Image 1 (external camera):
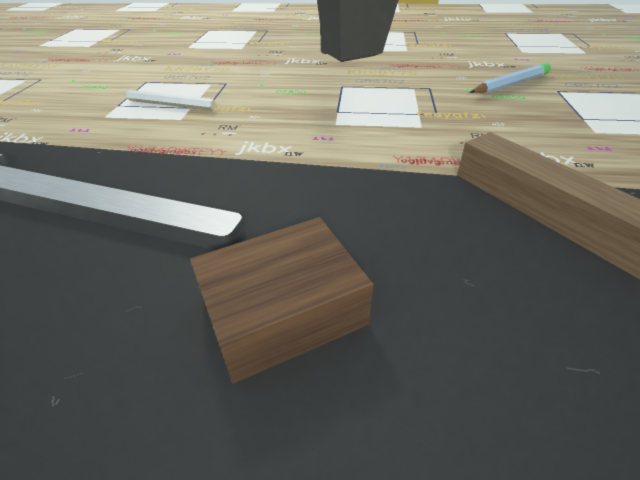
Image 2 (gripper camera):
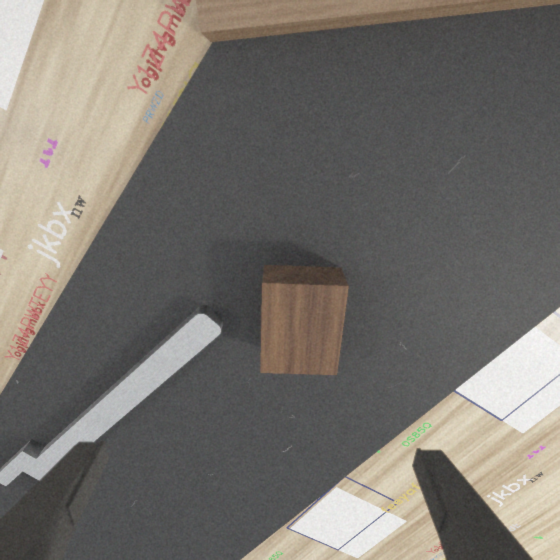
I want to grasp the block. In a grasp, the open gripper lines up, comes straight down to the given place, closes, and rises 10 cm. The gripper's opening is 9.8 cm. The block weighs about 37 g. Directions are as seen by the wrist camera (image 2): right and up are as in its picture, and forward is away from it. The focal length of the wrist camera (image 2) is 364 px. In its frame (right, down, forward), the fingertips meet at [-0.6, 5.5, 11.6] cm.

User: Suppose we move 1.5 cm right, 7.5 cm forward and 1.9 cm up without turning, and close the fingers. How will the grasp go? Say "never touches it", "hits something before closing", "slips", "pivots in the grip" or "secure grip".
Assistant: never touches it
